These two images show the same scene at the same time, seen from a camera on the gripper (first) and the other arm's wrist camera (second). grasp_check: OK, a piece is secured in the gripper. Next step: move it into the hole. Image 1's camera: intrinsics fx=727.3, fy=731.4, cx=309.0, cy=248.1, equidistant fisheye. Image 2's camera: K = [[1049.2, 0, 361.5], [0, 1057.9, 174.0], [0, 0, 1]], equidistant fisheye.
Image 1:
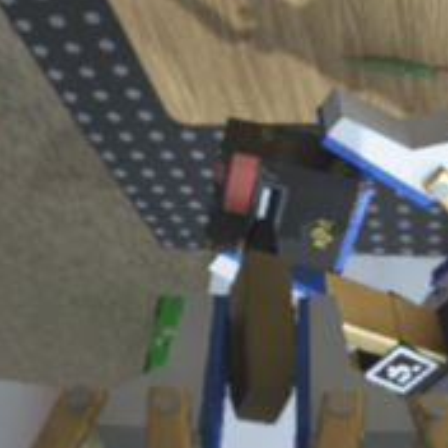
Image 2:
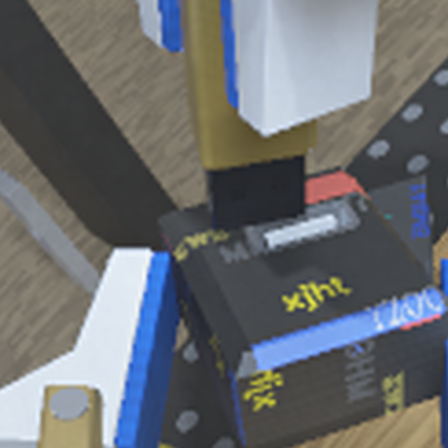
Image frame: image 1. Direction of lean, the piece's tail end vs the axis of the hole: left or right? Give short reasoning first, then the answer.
Leading end at [257, 237]
30 mm back along its center line: [261, 342]
If it were straight, that would be at [244, 341]
The difference has a component of 16.7 px right
At about 5.29 px/mm, that's 16.7 / 5.29 = 3.2 mm
Its tail end leans asin(3.2 / 30) = 6° that way, so its leading end points left
So: right
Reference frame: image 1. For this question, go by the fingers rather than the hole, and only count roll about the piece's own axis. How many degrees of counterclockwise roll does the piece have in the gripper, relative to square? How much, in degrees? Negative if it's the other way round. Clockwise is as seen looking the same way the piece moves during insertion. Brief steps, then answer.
Across its leading end, its midline runs from [247, 235] to [267, 239]
Square in the fingers, that would run from [247, 237] to [267, 237]
So it's rolled about 19° clockwise
So: -19
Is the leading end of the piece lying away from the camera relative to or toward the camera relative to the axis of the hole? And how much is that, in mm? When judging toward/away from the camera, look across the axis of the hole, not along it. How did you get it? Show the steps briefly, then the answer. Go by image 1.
Image 1: leading end at [257, 237], hole at [266, 209]
Image 2: leading end at [257, 214], hole at [302, 225]
Let g be the gap along the axis, d the offset away from image 1's camera, and s the offset to the right in image 1
s ≈ -1.3 mm
In image 1 it looks 6.3 mm out along the axis: 0.62 g + 0.78 d + 0.01 s = 6.3
In image 2 it looks 1.9 mm out along the axis: 0.8 g - 0.24 d - 0.54 s = 1.9
Solving: g = 3.2 mm, d = 5.6 mm
So: away, 5.6 mm
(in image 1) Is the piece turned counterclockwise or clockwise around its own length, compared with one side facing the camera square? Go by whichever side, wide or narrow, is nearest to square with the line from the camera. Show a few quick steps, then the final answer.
Across its leading end, its midline runs from [247, 235] to [267, 239]
Square to the camera, that would run from [247, 237] to [267, 237]
So it's rolled about 19° clockwise
So: clockwise
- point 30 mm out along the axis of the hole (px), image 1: [254, 309]
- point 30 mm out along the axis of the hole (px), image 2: [287, 12]
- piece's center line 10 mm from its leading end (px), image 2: [253, 151]
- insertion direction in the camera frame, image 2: [0.03, 0.83, 0.56]
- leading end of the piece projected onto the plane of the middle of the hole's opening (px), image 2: [259, 233]
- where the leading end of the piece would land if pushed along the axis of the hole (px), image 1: [258, 228]
